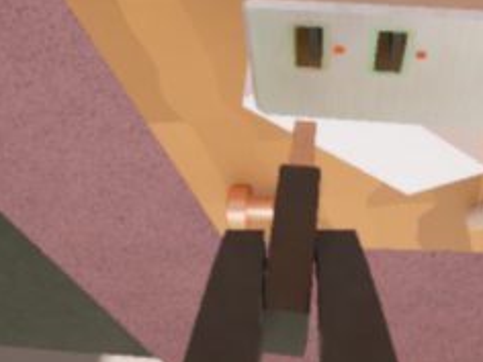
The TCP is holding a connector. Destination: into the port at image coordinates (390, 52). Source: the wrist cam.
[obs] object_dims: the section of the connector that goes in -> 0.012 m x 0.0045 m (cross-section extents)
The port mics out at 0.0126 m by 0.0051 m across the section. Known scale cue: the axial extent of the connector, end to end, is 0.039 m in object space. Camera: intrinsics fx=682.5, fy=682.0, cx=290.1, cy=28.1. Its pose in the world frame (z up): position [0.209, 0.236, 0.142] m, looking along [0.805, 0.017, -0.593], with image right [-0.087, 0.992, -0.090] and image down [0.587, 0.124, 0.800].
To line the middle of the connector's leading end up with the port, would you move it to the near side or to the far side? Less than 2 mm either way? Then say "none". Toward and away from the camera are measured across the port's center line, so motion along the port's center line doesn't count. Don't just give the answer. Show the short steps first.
Leading end at (304, 139), port at (390, 52)
Gap along the axis ≈ 6.3 mm
Pushed straight in, it lands at (307, 112)
Its miss has a component of 63.7 px to the far side
Scale that way ≈ 2.83 px/mm
Offset = 63.7 / 2.83 = 22.5 mm
So: near side

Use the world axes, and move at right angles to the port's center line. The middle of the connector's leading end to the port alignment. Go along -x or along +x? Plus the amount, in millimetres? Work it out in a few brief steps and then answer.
Move right ≈ 14.9 mm, along [-0.13, 0.99, 0.00]
Move to the far side ≈ -22.5 mm, along [0.99, 0.13, 0.00]
x: 14.9 × -0.13 + -22.5 × 0.99 = -24.2 mm
So: -x, 24.2 mm

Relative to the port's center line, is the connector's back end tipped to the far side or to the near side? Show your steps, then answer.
If it were straight, the connector would be seen about 63° from end-on
It's seen about 50° from end-on
Its back end leans 63 - 50 = 13° to the near side, so its leading end points to the far side
So: near side

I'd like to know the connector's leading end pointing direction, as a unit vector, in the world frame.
[0.22, 0.03, -0.98]

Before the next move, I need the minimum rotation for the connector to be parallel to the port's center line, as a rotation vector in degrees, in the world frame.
[-2, 13, 0]

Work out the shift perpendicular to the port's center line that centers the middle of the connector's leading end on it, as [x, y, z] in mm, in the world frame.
[-24.2, 11.9, 0.0]

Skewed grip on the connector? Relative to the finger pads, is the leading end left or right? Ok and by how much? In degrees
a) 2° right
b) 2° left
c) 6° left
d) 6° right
d

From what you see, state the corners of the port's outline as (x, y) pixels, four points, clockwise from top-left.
(378, 30), (409, 31), (401, 73), (372, 71)

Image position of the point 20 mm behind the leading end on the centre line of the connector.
(295, 228)

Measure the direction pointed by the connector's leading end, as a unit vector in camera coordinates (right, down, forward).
[0.10, -0.65, 0.76]

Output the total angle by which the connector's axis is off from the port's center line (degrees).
13°
